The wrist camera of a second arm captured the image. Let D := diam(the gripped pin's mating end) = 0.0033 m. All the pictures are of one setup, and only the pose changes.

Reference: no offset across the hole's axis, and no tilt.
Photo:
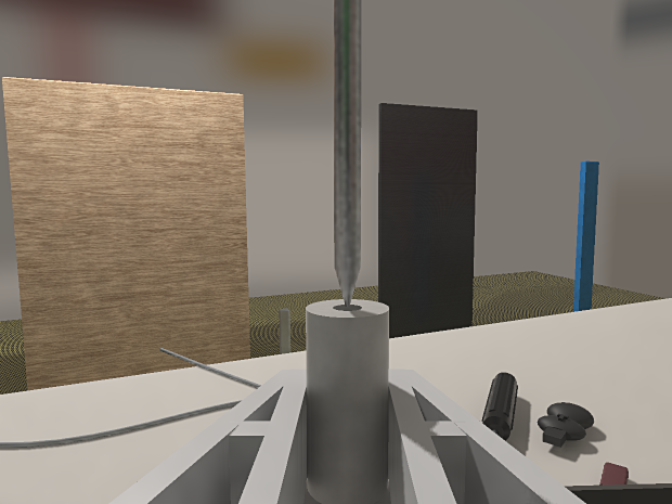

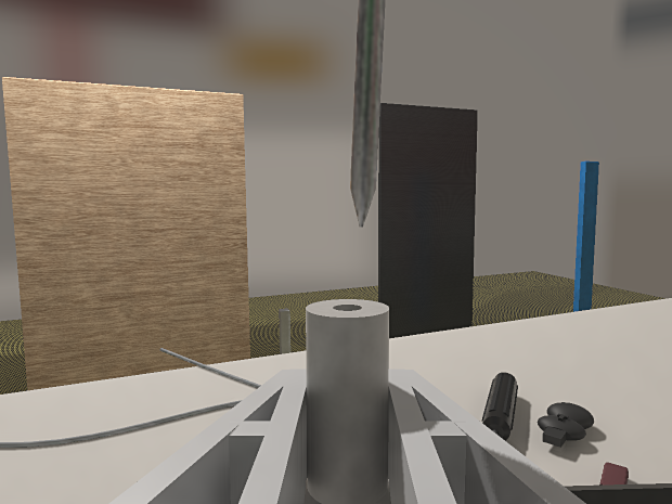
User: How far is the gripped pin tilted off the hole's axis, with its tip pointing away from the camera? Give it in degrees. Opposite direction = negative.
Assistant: 2
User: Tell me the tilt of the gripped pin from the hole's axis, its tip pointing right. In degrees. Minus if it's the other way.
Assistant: -3
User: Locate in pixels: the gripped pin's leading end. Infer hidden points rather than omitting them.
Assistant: (361, 227)
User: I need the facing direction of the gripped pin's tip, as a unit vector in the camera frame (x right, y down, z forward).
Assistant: [-0.04, 0.99, 0.12]

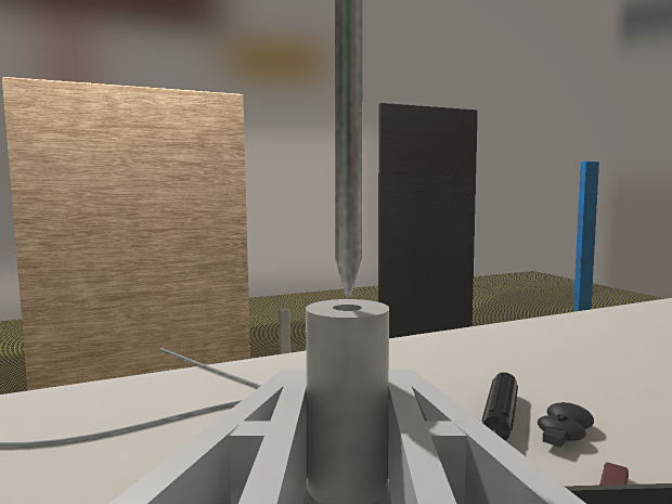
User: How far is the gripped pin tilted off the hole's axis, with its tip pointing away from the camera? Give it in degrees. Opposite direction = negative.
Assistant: 0
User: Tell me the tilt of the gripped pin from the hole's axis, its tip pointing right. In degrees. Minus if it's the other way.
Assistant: 0
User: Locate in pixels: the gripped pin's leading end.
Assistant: (348, 298)
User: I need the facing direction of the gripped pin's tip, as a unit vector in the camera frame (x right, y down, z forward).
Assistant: [0.00, 1.00, 0.08]
